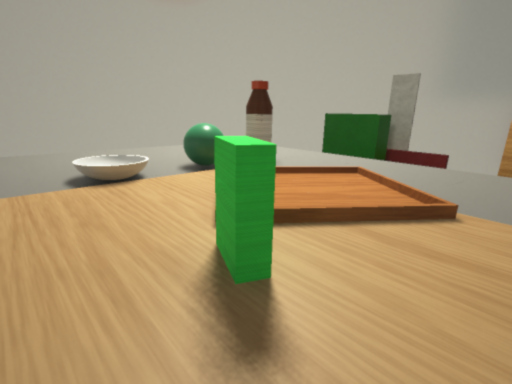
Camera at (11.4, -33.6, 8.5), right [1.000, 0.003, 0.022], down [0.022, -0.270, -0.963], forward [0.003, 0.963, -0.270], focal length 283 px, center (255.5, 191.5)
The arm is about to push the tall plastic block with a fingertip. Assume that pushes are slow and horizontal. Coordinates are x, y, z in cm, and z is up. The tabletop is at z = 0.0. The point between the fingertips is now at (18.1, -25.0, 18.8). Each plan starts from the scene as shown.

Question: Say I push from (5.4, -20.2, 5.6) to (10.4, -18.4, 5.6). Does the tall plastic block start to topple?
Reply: Yes.

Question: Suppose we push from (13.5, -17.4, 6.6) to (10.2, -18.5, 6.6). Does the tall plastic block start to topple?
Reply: Yes.
